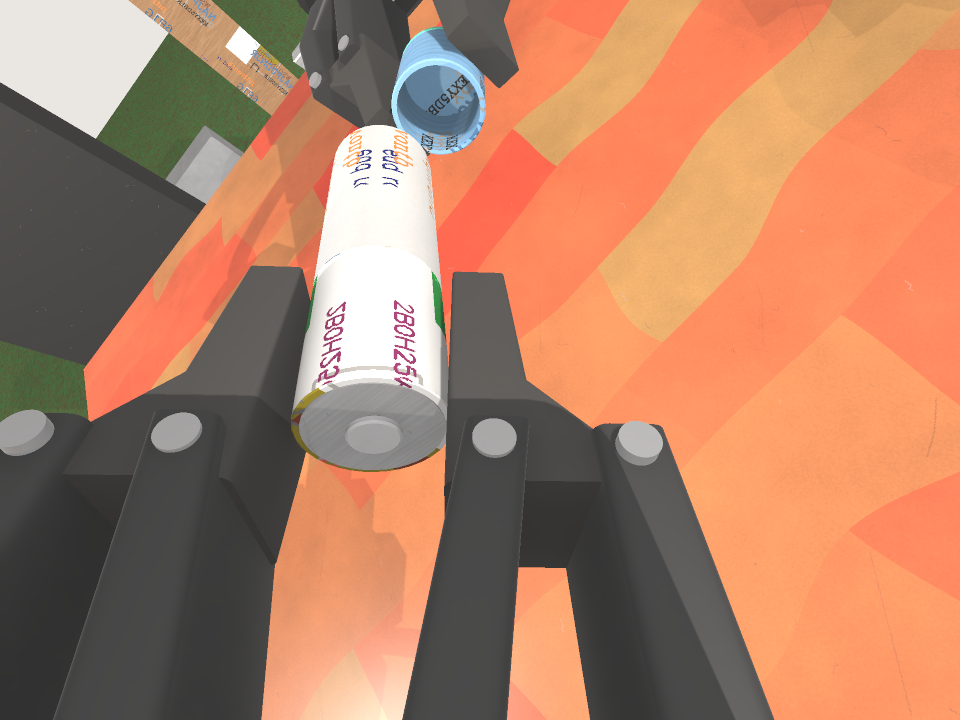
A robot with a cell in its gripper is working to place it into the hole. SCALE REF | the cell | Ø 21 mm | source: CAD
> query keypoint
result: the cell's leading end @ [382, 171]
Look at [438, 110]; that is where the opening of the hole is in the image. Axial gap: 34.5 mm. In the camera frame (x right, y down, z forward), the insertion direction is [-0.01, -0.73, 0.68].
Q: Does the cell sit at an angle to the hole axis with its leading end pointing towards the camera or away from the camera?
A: Away
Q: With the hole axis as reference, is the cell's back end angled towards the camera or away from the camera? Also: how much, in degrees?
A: 1.6 degrees towards
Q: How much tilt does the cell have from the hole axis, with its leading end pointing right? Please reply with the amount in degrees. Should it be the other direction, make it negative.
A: -5.3
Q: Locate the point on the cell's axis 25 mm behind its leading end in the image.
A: [380, 236]
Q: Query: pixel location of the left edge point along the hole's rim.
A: [397, 99]
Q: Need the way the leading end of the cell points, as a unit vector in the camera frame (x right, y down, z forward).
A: [-0.11, -0.72, 0.68]
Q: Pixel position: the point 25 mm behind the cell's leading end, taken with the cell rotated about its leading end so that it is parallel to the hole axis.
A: [367, 237]
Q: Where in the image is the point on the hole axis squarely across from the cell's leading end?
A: [432, 174]
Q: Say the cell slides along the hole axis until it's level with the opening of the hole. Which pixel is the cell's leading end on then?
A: [397, 107]
